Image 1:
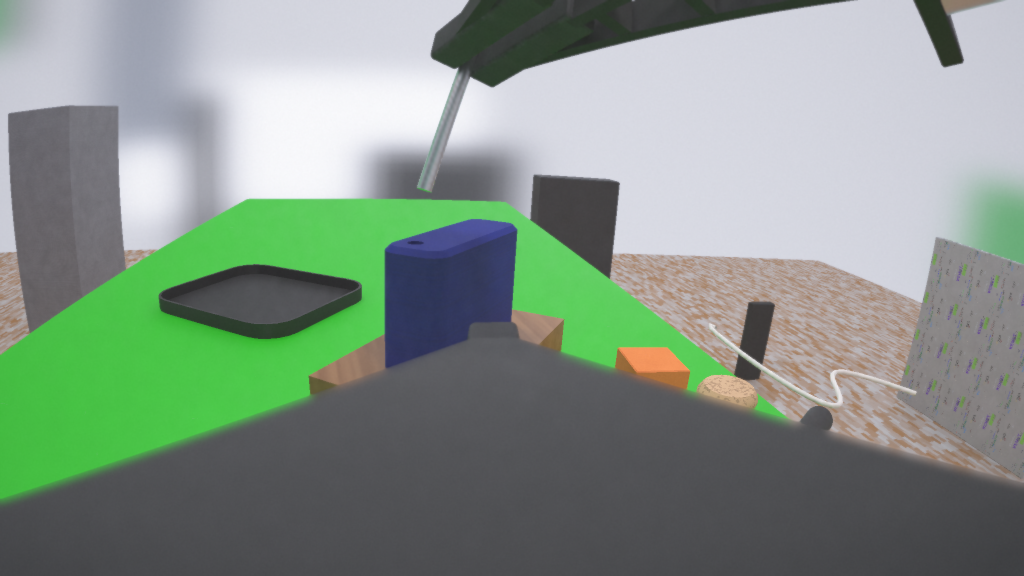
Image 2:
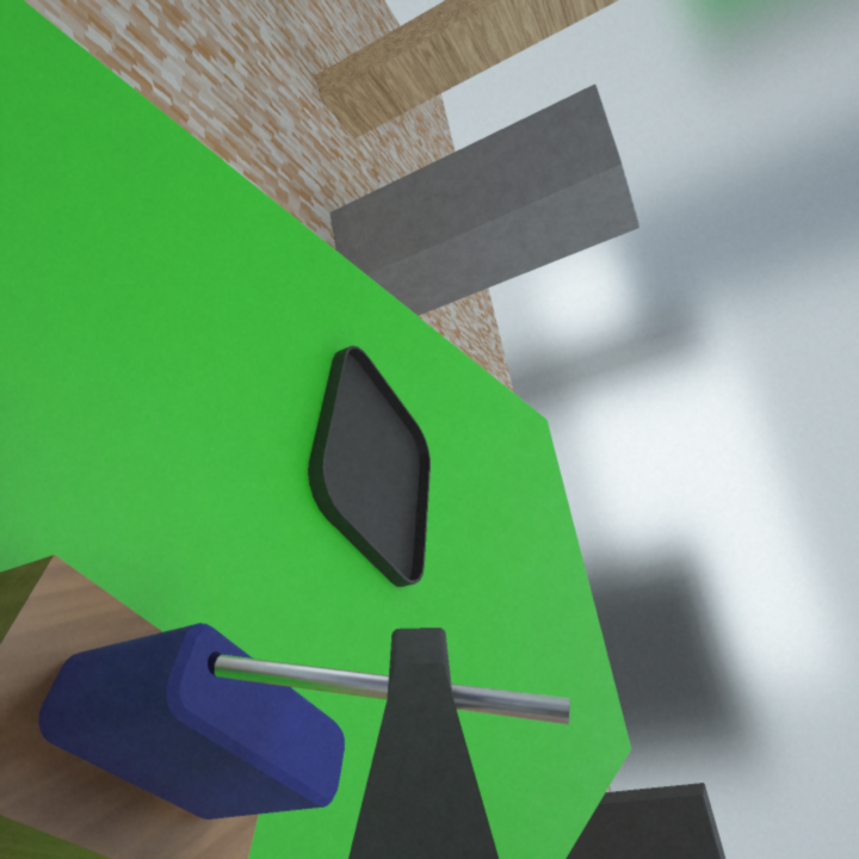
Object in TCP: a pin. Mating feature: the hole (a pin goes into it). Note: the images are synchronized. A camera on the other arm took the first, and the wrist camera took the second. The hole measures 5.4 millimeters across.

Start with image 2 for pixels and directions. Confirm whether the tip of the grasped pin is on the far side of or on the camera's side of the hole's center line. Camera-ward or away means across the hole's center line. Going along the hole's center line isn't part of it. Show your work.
Image 2: tip at (220, 665), hole at (215, 663)
Image 1: tip at (424, 189), hole at (415, 242)
Let g be the gap along the axis, d the offset away from image 2's camera, and s the offset downward in image 2
s ≈ 0.7 mm
In image 2 it looks 0.8 mm out along the axis: 0.74 g + 0.67 d = 0.8
In image 1 it looks 14.4 mm out along the axis: 0.98 g + 0.21 d + 0.01 s = 14.4
Solving: g = 18.9 mm, d = -19.7 mm
Answer: camera's side
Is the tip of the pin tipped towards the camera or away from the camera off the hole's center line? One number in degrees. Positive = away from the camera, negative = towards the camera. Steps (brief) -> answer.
If it were straight, the pin would be seen about 48° from end-on
It's seen about 59° from end-on
Its rear end leans 59 - 48 = 11° away from the camera, so its tip points towards the camera
Answer: -11
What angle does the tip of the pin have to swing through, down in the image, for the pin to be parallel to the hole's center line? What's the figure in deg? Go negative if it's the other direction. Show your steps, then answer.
Tip at (220, 665)
50 mm back along its center line: (476, 699)
If it were straight, that would be at (455, 616)
The difference has a component of 89.2 px down in the image
At about 6.23 px/mm, that's 89.2 / 6.23 = 14.3 mm
Its rear end leans asin(14.3 / 50) = 17° that way, so its tip points up in the image
Answer: 17
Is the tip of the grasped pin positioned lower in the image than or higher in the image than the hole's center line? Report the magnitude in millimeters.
lower, 0.7 mm
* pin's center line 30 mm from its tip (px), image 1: (458, 88)
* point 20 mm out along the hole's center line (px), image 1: (417, 178)
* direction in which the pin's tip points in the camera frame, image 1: [-0.30, 0.95, 0.04]
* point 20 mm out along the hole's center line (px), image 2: (286, 648)
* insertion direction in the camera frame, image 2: [-0.89, 0.29, 0.35]
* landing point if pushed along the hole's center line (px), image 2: (148, 681)
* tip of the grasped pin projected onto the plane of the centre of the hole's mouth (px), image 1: (422, 257)
